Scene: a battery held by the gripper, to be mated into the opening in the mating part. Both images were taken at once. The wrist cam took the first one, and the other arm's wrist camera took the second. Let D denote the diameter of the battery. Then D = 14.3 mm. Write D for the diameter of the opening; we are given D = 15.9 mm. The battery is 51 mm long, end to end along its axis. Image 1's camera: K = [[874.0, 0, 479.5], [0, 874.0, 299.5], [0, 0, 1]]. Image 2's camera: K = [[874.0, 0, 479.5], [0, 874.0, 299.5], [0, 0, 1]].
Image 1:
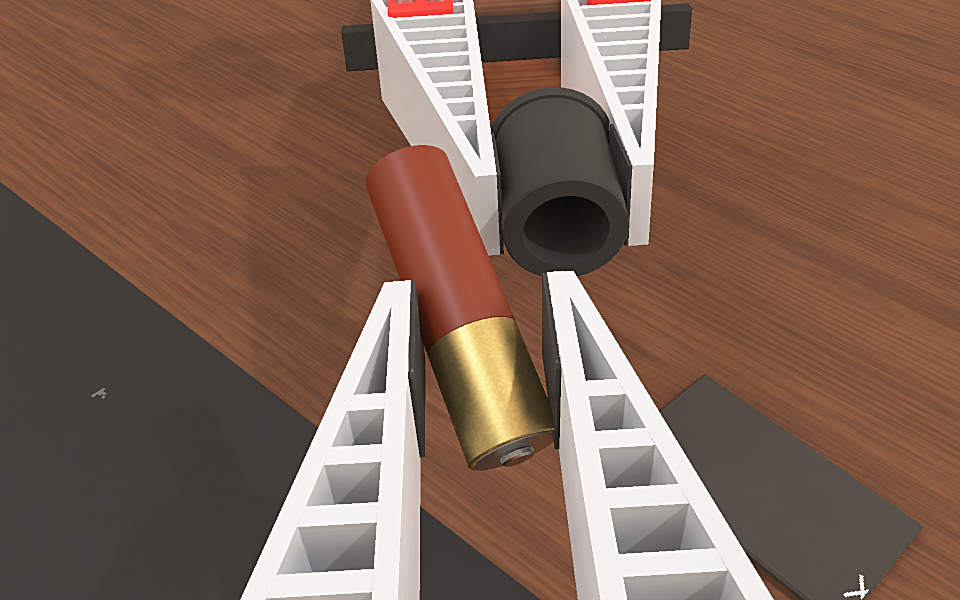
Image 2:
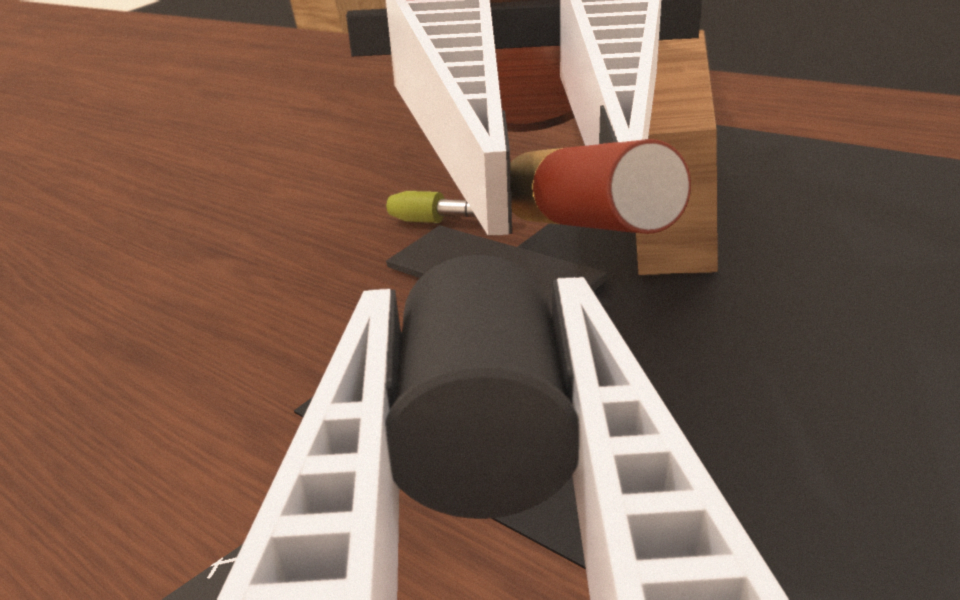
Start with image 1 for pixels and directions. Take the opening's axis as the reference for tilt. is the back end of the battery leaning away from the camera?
yes
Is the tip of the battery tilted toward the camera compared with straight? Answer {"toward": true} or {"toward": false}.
{"toward": true}
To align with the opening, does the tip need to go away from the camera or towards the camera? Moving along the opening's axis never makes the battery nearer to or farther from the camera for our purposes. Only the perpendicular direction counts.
away
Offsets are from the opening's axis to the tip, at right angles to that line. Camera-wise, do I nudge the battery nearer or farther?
farther
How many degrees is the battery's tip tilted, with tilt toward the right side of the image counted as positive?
-16.3°
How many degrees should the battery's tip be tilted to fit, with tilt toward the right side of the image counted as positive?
16.3°
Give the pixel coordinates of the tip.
(406, 170)
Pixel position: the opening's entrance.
(566, 231)
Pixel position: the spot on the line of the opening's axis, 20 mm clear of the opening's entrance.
(579, 304)
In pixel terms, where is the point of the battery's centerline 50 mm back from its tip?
(515, 452)
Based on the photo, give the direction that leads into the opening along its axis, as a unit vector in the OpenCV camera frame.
[-0.04, -0.67, 0.74]
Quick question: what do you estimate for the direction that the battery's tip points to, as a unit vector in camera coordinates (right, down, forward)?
[-0.35, -0.86, 0.37]
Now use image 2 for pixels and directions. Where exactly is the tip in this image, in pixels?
(650, 186)
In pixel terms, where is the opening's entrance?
(477, 316)
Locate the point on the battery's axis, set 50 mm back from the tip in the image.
(534, 186)
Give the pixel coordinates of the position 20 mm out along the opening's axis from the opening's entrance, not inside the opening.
(474, 253)
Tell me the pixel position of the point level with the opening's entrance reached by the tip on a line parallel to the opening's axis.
(657, 202)
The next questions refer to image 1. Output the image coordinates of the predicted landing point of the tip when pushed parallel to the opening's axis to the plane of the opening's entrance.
(407, 153)
